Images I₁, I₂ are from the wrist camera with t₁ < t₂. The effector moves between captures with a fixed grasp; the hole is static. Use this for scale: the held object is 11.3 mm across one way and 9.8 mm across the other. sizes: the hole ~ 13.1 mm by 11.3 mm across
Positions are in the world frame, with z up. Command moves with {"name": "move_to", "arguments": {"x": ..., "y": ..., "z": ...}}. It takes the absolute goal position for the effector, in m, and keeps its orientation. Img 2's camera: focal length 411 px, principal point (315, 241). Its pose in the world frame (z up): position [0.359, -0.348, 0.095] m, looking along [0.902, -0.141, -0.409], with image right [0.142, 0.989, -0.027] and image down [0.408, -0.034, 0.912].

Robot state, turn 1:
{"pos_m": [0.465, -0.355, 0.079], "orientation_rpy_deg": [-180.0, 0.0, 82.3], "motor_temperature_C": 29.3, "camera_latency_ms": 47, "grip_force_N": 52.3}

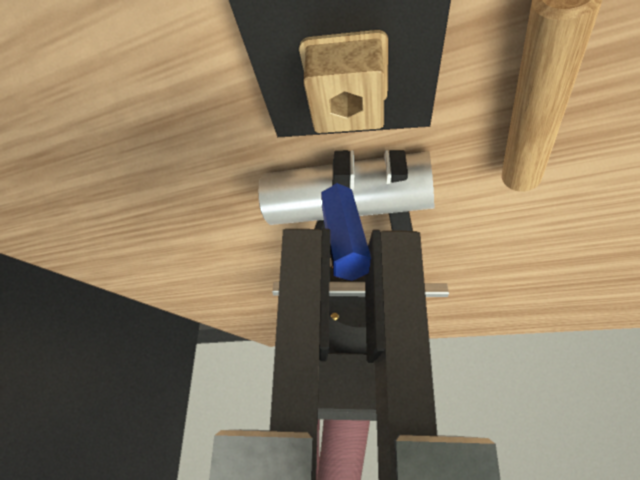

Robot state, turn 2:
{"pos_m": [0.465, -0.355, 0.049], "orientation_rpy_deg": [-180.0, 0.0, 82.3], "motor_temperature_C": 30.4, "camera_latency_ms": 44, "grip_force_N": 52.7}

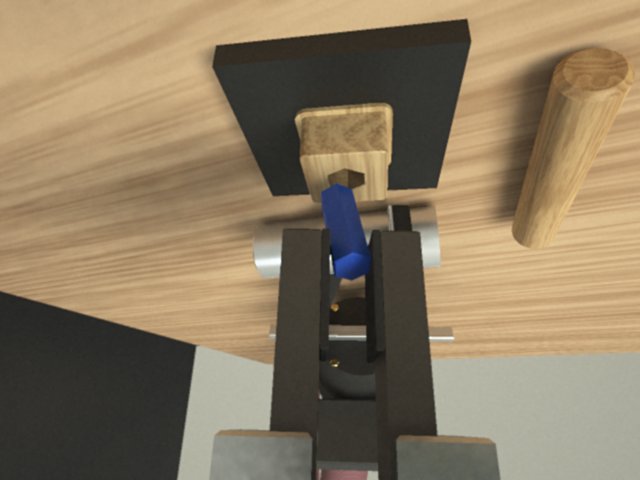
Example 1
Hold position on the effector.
{"name": "move_to", "arguments": {"x": 0.465, "y": -0.355, "z": 0.049}}
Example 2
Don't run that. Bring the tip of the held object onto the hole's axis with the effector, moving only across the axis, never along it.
{"name": "move_to", "arguments": {"x": 0.463, "y": -0.352, "z": 0.049}}
